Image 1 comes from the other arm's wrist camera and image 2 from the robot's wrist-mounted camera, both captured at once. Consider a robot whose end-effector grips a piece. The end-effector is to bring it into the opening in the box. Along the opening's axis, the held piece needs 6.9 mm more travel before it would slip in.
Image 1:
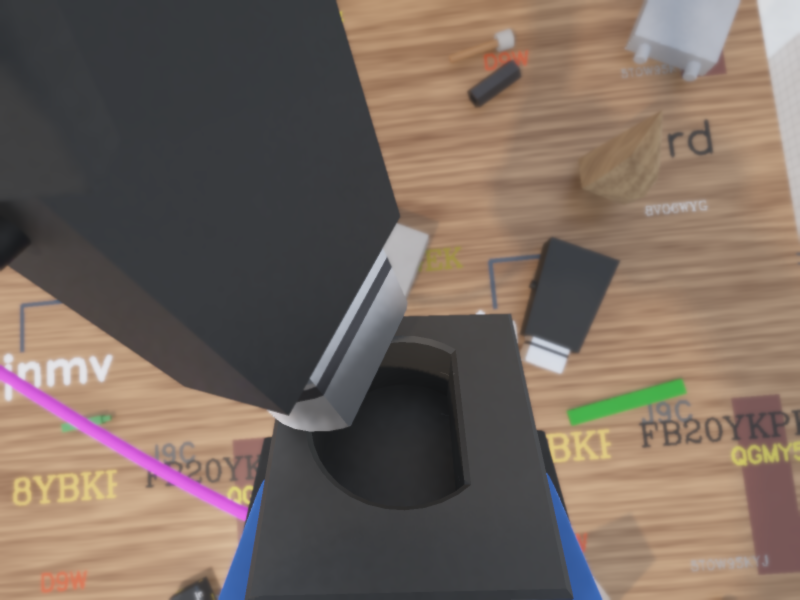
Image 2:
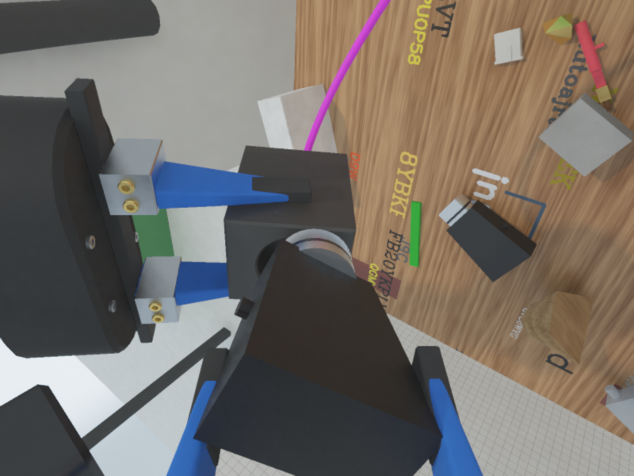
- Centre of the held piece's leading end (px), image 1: [340, 355]
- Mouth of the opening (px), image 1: [402, 411]
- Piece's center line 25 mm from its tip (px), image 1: [268, 250]
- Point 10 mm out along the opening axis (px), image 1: [401, 378]
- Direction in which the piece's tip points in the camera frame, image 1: [0.30, 0.64, 0.70]
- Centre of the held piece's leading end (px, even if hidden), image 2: [313, 262]
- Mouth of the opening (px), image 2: [294, 268]
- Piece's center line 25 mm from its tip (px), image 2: [315, 296]
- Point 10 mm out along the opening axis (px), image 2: [293, 285]
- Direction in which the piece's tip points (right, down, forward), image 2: [-0.03, -0.39, 0.92]
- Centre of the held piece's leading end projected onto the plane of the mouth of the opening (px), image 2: [313, 250]
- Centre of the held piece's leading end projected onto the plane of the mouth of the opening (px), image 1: [344, 378]
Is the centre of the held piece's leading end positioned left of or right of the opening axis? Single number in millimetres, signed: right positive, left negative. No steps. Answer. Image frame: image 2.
+7
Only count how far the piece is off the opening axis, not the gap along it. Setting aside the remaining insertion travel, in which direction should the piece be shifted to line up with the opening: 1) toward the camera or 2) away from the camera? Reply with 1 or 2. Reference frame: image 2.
2
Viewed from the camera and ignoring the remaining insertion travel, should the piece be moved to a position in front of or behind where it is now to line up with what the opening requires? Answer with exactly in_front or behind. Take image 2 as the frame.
behind
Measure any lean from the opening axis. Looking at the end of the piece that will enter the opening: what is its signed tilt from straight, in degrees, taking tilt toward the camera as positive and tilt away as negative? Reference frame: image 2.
-17°
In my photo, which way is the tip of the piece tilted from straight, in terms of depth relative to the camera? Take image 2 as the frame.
Away from the camera
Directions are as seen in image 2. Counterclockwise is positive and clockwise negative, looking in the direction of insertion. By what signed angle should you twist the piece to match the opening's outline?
+24°
